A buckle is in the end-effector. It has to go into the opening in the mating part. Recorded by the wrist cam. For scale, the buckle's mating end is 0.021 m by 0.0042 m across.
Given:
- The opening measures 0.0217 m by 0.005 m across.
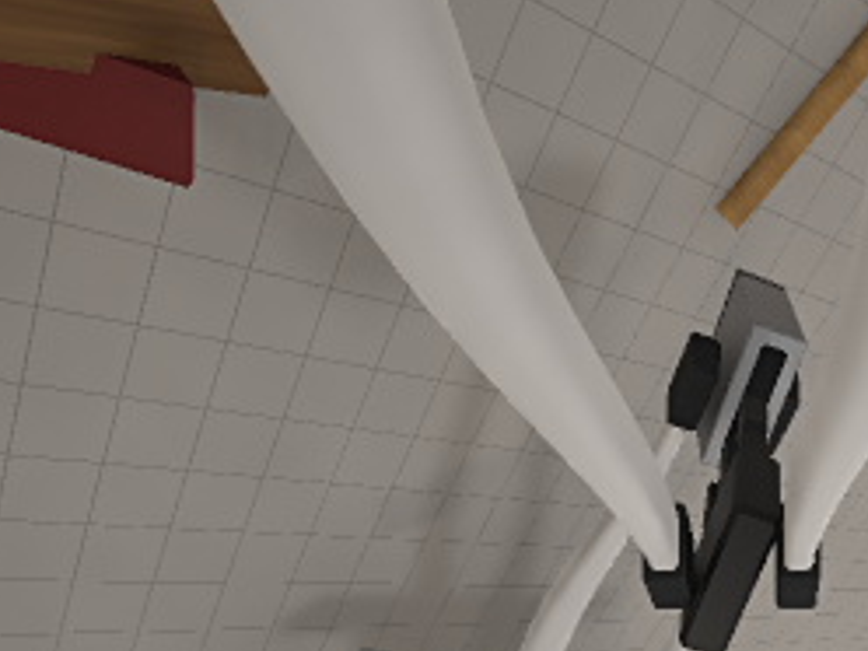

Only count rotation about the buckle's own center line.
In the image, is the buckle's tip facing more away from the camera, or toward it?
Away
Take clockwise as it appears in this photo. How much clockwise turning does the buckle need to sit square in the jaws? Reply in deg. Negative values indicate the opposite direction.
-21.9
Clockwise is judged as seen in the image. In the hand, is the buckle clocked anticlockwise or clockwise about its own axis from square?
Clockwise
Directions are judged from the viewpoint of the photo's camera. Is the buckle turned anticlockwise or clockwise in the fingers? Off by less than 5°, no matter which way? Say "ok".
Clockwise
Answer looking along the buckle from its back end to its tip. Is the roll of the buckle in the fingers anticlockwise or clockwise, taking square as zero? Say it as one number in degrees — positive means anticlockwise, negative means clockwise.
-21.9
